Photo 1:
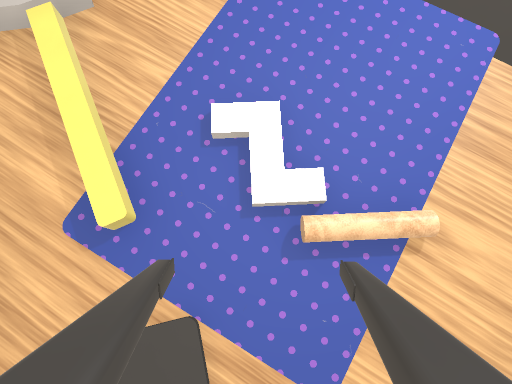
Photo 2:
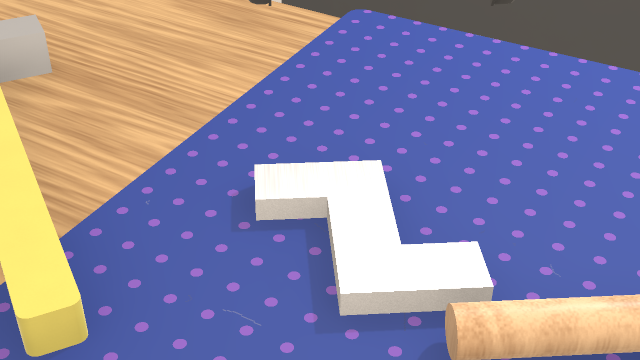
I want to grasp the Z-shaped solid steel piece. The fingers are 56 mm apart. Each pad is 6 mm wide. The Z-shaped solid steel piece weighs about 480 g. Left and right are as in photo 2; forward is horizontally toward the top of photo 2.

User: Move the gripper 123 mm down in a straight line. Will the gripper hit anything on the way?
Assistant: No.
